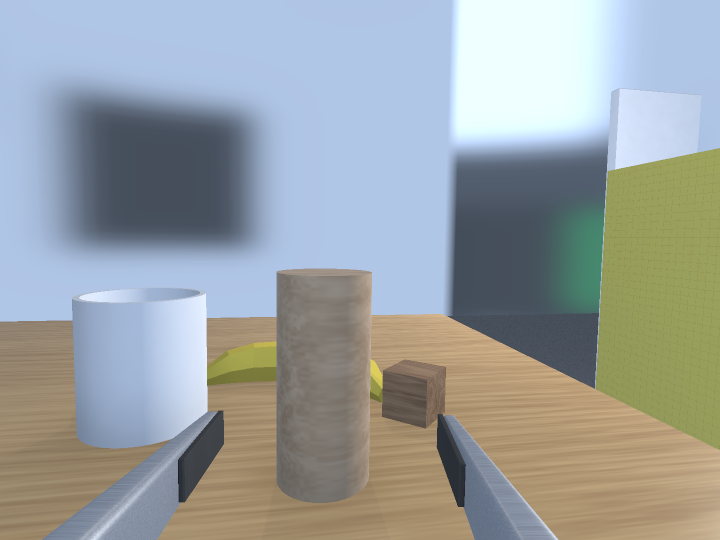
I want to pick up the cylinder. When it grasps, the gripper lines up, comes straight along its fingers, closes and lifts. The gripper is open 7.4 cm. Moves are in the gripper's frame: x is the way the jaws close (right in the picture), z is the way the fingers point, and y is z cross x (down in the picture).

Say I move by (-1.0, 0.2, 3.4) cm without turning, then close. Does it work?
No

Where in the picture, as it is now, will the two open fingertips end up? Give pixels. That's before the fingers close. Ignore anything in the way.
(226, 397) and (400, 400)

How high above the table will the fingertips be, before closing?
4.8 cm

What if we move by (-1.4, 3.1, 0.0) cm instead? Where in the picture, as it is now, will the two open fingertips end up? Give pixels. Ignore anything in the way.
(184, 512) and (393, 515)

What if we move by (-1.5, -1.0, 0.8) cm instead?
(190, 389) and (393, 392)
